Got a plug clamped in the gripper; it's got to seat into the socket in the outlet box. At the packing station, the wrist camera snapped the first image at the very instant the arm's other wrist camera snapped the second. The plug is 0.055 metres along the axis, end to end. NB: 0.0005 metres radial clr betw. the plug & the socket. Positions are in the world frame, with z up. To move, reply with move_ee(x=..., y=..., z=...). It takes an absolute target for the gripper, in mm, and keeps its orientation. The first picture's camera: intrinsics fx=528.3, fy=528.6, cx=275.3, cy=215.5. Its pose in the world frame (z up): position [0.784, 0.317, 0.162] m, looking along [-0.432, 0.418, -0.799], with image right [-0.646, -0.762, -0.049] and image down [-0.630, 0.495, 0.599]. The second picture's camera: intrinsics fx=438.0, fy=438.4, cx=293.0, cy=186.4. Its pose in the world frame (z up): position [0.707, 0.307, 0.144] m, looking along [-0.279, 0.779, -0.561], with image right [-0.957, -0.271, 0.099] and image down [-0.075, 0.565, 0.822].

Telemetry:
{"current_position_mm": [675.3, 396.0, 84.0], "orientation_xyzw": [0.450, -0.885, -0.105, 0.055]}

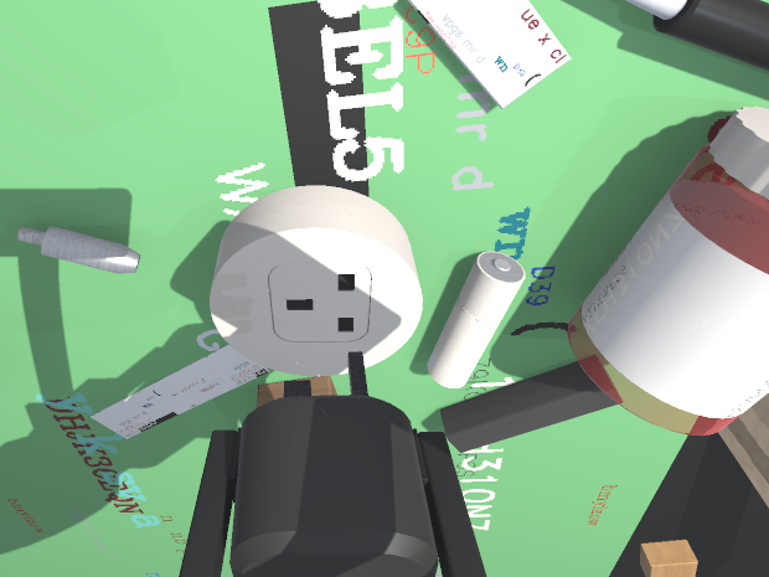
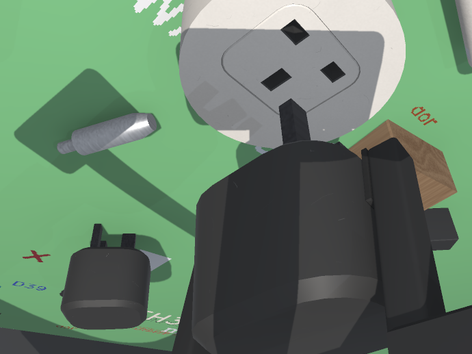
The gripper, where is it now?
[675.3, 396.0, 84.0]
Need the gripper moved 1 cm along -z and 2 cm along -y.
move_ee(x=675.3, y=376.0, z=74.0)
